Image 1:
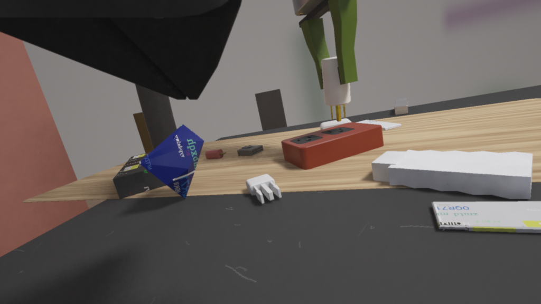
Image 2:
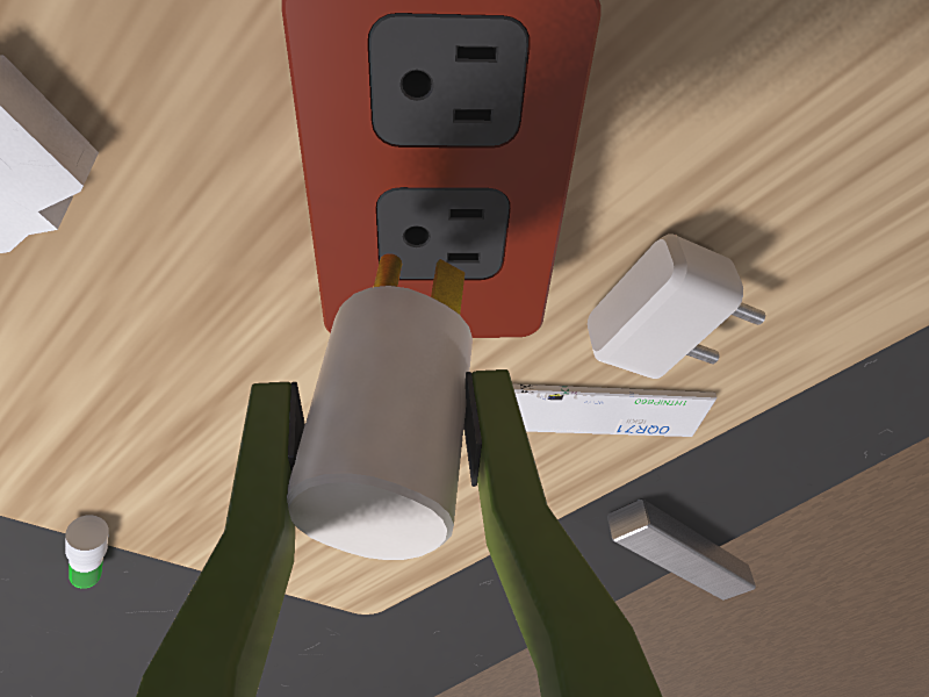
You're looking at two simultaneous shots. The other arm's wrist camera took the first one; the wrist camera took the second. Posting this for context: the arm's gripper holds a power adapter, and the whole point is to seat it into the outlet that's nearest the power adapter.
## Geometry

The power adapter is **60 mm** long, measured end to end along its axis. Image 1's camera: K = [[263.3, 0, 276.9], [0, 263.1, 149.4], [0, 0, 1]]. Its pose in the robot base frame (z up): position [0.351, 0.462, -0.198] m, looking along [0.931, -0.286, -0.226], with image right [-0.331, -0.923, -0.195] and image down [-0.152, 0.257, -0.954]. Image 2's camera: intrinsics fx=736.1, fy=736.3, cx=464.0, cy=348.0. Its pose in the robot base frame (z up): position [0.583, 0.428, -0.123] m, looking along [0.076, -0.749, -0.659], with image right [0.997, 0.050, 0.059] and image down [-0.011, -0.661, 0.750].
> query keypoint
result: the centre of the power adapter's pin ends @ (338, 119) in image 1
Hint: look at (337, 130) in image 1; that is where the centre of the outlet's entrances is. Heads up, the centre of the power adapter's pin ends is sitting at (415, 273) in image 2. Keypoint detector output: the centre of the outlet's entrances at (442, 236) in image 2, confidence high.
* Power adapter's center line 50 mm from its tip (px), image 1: (335, 68)
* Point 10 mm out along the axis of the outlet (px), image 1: (336, 121)
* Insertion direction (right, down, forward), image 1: [0.20, 0.95, 0.23]
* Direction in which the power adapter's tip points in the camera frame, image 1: [0.15, 0.92, 0.36]
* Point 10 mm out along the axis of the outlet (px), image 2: (444, 266)
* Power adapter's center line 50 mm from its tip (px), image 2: (377, 472)
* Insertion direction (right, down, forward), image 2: [-0.06, -0.75, 0.66]
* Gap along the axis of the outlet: 12.5 mm
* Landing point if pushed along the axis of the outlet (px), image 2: (414, 235)
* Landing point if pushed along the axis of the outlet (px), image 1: (340, 131)
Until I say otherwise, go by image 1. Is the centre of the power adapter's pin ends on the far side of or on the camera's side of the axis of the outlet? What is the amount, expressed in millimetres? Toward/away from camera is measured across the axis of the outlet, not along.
Camera's side, 5.7 mm
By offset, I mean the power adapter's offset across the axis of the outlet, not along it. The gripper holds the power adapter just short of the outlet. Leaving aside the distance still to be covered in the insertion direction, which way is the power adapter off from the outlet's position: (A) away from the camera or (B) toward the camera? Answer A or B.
B
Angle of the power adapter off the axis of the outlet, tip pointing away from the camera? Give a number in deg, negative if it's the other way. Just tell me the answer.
7
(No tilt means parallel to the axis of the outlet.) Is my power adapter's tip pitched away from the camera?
Yes.
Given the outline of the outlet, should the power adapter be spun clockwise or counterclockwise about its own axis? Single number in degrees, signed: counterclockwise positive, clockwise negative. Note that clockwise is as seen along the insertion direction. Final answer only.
30
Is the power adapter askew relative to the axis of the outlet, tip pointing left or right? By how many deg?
Left, 4 degrees
